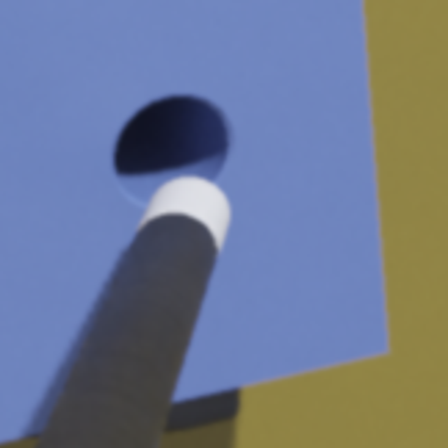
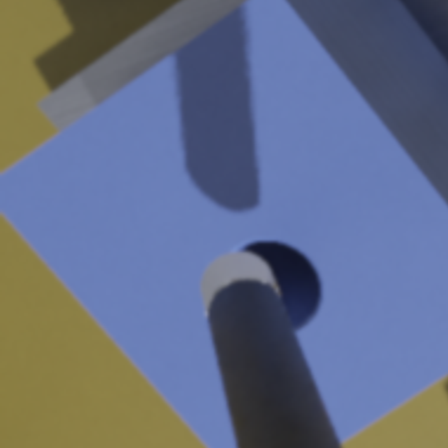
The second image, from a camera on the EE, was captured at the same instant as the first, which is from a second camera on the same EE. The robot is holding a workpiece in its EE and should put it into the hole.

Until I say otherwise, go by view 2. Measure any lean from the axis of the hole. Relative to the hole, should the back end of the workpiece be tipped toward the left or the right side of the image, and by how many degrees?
Toward the left side, 24 degrees

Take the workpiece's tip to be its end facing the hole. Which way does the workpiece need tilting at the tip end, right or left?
Right

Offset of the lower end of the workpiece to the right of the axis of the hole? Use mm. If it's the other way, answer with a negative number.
-0.9

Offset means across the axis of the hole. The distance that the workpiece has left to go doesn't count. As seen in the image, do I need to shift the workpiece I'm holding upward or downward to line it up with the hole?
downward

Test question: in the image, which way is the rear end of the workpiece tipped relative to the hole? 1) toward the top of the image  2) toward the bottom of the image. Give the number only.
1
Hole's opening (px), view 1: [172, 153]
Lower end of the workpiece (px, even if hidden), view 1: [188, 213]
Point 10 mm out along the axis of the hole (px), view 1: [205, 182]
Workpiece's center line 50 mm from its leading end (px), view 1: [126, 373]
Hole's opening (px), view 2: [270, 287]
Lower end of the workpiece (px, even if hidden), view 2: [236, 282]
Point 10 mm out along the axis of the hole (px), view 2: [241, 319]
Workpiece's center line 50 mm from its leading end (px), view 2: [279, 418]
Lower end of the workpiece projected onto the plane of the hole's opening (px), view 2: [259, 258]
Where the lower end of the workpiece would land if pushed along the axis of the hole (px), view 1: [162, 188]

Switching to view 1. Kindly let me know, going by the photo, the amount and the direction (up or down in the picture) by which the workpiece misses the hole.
Down, 4.0 mm

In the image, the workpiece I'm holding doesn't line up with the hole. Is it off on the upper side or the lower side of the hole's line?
lower
